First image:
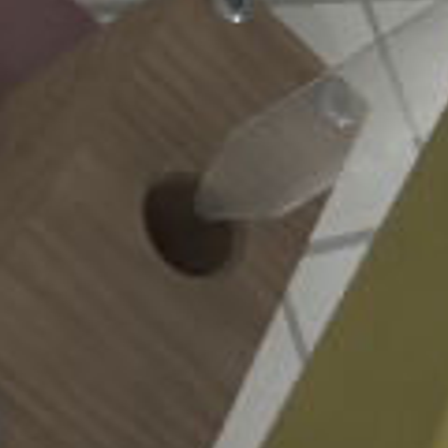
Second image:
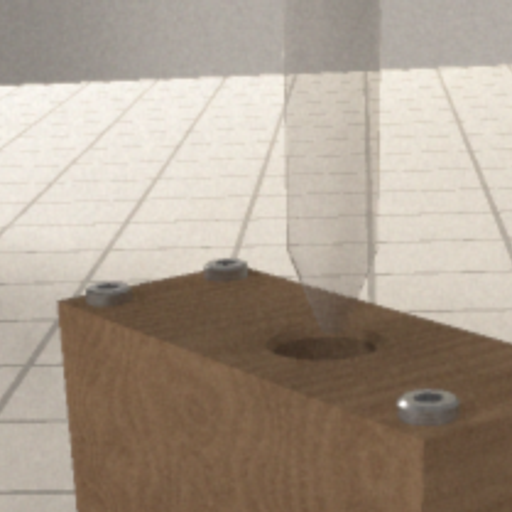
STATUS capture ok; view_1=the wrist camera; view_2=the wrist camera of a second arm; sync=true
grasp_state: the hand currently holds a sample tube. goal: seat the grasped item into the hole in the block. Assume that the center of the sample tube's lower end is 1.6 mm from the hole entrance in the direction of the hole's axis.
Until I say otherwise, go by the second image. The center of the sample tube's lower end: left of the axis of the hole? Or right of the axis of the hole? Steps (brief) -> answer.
Tip at (333, 330), hole at (325, 342)
Gap along the axis ≈ 1.6 mm
Pushed straight in, it lands at (333, 343)
Its miss has a component of 7.5 px right
Scale that way ≈ 8.01 px/mm
Offset = 7.5 / 8.01 = 0.9 mm
Final answer: Right
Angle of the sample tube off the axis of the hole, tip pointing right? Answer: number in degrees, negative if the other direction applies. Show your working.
Tip at (333, 330)
30 mm back along its center line: (331, 71)
If it were straight, that would be at (331, 71)
The difference has a component of 0.1 px right
At about 8.74 px/mm, that's 0.1 / 8.74 = 0.0 mm
Its tail end leans asin(0.0 / 30) = 0° that way
Final answer: 0
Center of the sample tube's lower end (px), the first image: (202, 206)
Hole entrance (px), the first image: (195, 219)
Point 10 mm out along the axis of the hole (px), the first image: (251, 185)
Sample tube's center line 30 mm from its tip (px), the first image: (380, 97)
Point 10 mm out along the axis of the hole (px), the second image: (325, 262)
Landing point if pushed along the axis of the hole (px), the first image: (194, 211)
